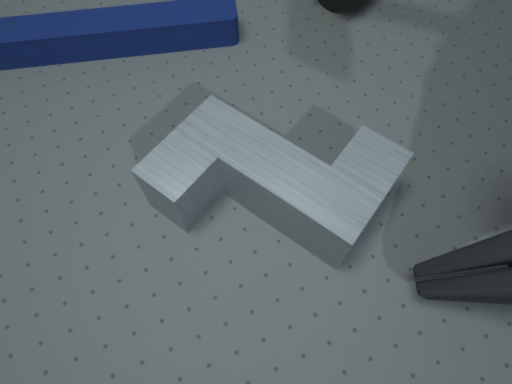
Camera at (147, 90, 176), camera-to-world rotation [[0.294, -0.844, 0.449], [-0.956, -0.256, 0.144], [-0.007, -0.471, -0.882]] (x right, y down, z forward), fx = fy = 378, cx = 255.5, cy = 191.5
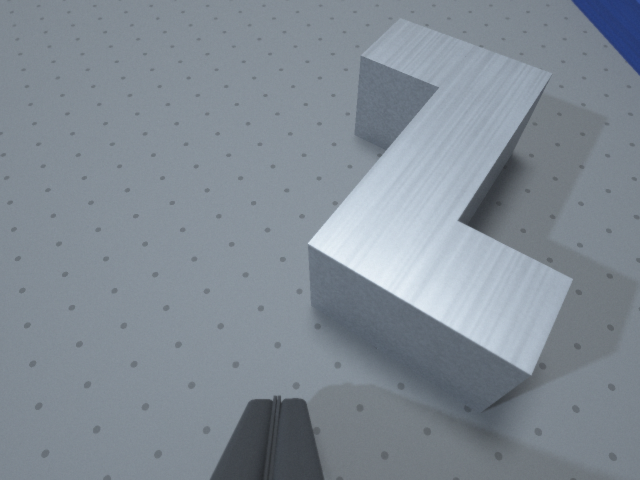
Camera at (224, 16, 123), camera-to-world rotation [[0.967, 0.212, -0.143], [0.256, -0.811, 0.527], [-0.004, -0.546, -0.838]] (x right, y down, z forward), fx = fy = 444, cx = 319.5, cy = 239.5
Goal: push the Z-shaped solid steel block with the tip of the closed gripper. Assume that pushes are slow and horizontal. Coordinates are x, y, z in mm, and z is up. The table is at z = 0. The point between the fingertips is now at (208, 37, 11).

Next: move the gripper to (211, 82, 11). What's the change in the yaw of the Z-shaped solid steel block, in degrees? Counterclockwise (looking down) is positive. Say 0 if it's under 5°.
-6
